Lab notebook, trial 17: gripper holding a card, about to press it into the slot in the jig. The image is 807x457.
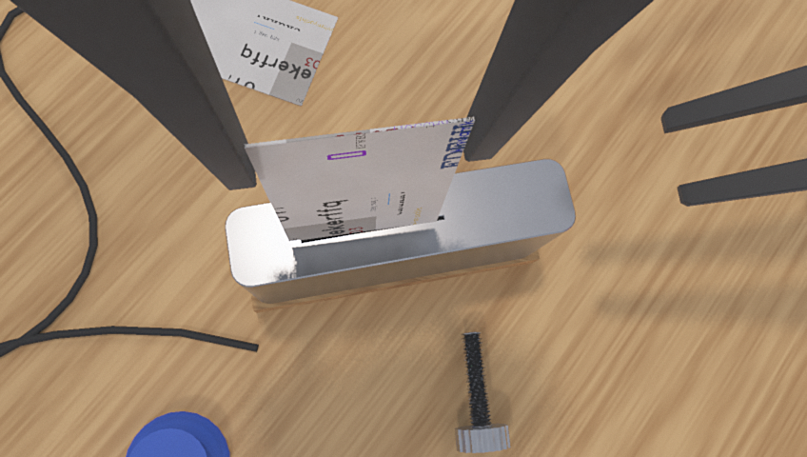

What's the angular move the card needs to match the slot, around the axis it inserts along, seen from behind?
2 degrees counterclockwise
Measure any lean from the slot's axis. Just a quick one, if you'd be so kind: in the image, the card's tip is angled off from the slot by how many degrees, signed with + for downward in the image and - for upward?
+3°
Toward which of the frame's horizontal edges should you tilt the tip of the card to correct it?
Toward the top edge
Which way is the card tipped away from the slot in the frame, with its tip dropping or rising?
dropping
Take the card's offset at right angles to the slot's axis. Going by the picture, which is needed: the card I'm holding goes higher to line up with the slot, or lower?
higher
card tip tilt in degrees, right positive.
2
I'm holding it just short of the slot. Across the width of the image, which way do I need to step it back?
To the right.
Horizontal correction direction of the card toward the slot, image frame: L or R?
R
